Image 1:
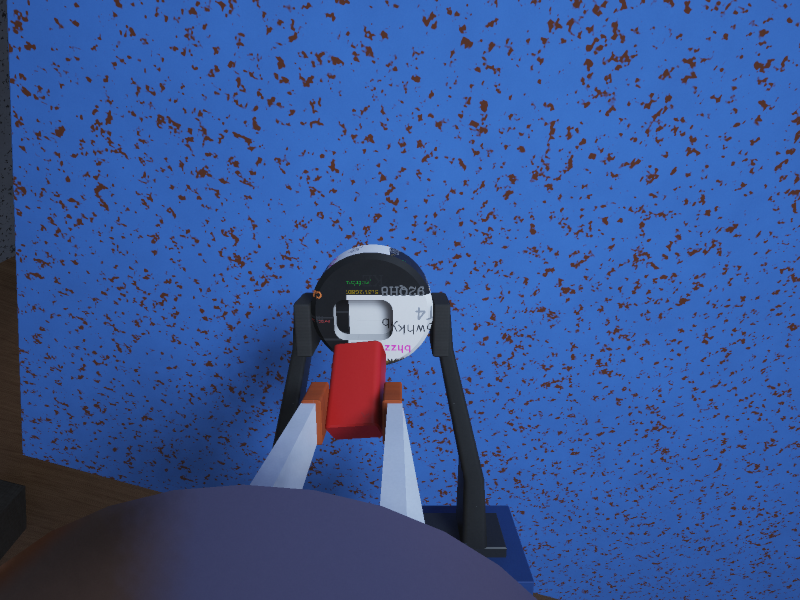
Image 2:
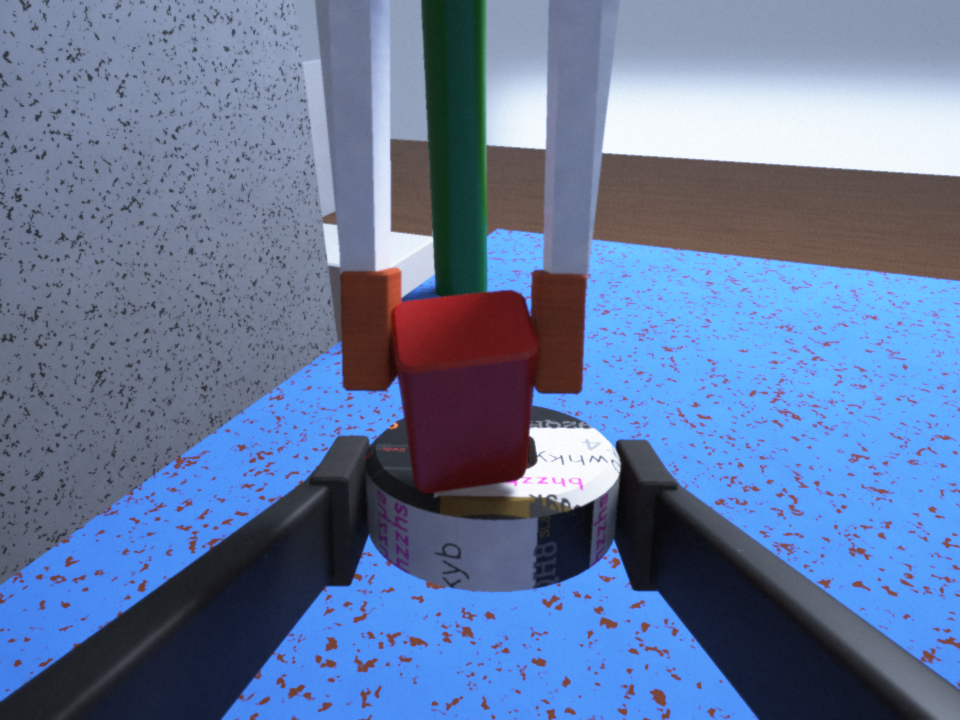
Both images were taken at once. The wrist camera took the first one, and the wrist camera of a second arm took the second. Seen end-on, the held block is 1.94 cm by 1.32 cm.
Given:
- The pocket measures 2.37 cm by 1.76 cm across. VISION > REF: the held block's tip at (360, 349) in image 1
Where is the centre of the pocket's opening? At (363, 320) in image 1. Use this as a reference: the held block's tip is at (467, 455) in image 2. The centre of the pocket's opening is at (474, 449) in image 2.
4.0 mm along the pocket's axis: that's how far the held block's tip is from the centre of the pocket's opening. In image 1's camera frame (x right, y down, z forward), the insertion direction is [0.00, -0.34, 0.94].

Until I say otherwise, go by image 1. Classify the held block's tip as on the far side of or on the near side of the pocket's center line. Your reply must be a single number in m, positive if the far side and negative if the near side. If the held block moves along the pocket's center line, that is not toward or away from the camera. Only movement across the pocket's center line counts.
0.0112
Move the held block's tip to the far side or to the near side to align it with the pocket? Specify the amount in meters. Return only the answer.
near side, 0.0112 m
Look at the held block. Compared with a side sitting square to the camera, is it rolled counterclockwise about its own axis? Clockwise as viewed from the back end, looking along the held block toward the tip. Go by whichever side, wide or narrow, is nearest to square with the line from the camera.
yes
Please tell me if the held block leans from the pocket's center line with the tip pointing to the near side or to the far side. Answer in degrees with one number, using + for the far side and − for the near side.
-32
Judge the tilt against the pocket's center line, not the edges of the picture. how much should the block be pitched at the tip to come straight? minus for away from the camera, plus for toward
-32°
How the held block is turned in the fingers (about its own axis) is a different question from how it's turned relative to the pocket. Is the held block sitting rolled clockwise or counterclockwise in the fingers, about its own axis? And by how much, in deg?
counterclockwise, 10°
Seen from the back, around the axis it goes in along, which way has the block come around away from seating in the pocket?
Counterclockwise
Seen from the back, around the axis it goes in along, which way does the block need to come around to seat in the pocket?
Clockwise
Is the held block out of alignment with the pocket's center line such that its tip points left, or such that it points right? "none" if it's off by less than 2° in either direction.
left
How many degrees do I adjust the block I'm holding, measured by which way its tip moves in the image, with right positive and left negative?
6°
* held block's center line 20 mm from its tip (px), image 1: (357, 396)
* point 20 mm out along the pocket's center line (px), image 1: (358, 342)
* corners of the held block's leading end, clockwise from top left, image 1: (334, 344), (379, 340), (385, 355), (343, 358)
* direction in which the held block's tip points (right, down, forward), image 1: [0.01, -0.80, 0.61]
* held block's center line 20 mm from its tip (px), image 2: (464, 386)
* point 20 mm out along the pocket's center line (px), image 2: (475, 349)
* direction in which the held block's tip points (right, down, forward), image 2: [0.00, 0.63, 0.77]
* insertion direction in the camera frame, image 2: [-0.01, 0.95, 0.31]
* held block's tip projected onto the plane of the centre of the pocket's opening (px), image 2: (467, 476)
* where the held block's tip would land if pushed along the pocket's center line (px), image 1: (361, 345)
